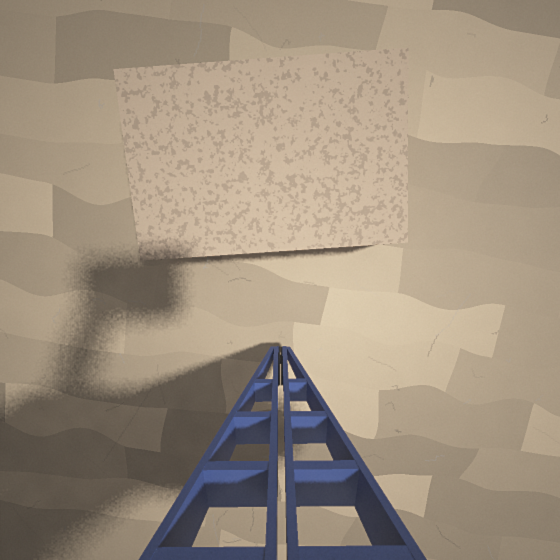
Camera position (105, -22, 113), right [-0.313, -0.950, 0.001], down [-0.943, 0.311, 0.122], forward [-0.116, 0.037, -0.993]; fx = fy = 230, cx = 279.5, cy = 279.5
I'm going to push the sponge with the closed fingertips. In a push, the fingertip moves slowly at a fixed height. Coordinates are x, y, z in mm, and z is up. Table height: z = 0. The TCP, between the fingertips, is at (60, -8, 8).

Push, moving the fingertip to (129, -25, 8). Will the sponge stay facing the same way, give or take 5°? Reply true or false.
true
